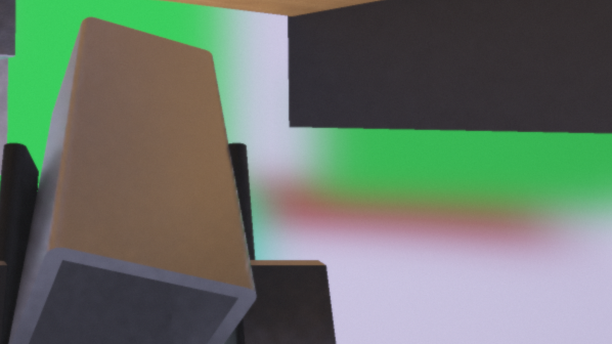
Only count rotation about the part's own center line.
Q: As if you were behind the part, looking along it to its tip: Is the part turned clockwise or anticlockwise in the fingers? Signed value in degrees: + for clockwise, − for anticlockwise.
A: 19
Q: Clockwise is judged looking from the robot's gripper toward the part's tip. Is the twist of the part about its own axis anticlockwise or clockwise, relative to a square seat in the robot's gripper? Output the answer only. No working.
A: Clockwise
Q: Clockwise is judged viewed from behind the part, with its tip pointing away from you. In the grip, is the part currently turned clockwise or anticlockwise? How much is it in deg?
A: Clockwise, 19 degrees
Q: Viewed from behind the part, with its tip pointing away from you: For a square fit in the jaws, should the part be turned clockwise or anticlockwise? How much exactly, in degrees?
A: Anticlockwise, 19 degrees
